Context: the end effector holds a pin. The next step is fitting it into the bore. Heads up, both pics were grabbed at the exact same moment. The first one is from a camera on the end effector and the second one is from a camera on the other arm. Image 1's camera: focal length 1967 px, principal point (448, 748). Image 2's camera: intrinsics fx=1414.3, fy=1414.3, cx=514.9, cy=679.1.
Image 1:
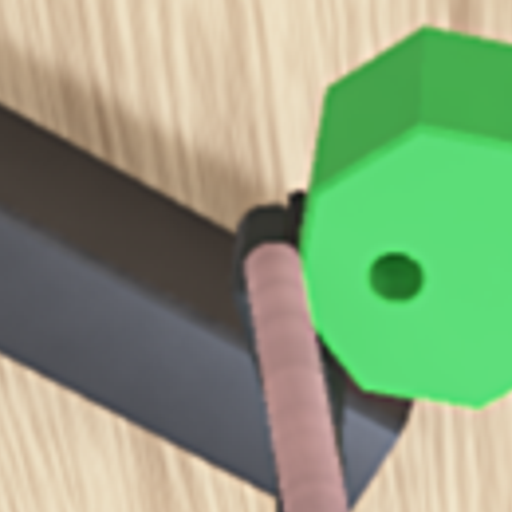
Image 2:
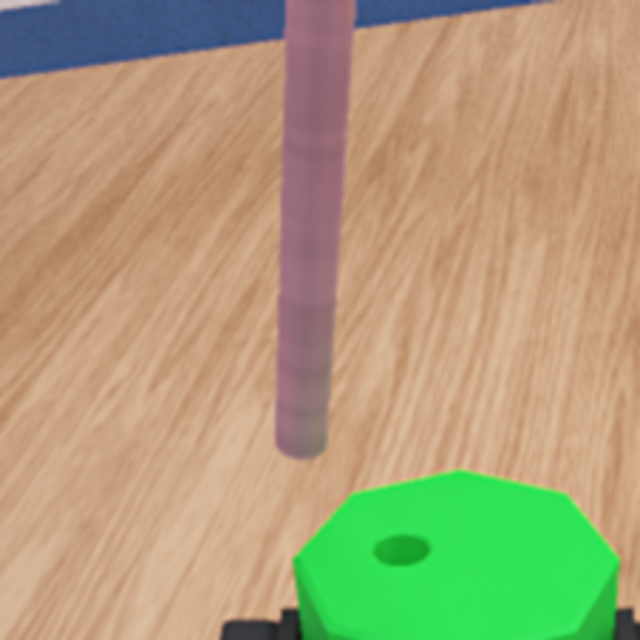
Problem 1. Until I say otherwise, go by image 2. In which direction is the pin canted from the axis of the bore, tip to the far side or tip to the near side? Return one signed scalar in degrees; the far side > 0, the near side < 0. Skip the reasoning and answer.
10

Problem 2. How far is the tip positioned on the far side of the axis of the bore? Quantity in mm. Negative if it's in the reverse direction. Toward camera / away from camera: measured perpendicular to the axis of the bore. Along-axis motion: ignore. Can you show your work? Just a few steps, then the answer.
Image 2: tip at (301, 442), bore at (401, 548)
Image 1: tip at (273, 266), bore at (395, 278)
Let g be the gap along the axis, d the offset away from image 2's camera, and s the offset to the right in image 2
s ≈ -8.1 mm
In image 2 it looks 10.0 mm out along the axis: 0.82 g + 0.58 d + 0.02 s = 10.0
In image 1 it looks -0.3 mm out along the axis: 0.51 g - 0.8 d - 0.33 s = -0.3
Solving: g = 6.7 mm, d = 8.0 mm
So: 8.0
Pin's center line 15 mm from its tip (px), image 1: (292, 378)
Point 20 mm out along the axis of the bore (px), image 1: (388, 403)
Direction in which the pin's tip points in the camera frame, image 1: [-0.16, -0.76, 0.63]
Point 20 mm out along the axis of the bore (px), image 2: (388, 345)
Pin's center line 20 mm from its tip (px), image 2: (309, 249)
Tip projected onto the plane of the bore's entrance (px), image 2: (308, 505)
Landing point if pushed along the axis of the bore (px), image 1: (279, 227)
